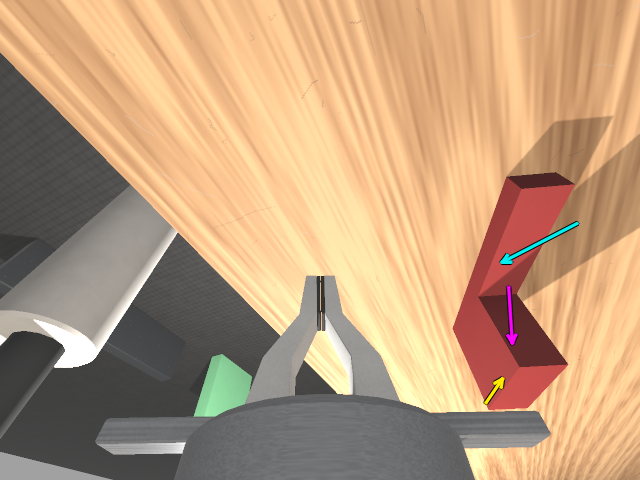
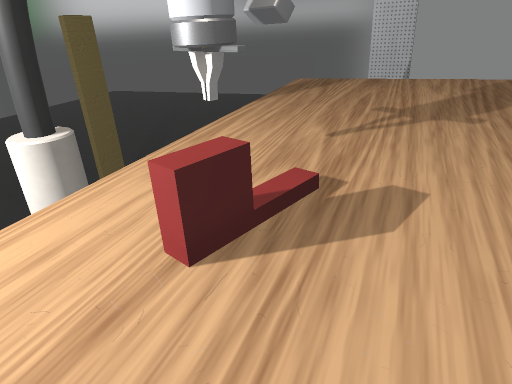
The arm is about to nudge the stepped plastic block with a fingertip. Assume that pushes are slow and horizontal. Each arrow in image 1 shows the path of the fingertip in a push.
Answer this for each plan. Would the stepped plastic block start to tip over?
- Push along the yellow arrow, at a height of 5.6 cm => No
